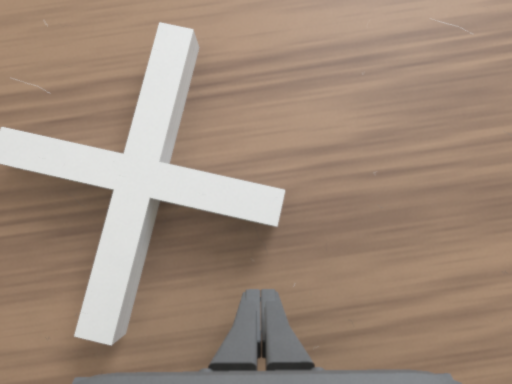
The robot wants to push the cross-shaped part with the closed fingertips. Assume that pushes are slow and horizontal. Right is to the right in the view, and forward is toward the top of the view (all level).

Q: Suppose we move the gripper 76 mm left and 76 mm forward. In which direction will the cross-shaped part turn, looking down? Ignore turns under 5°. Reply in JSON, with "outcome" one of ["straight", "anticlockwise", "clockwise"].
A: {"outcome": "straight"}
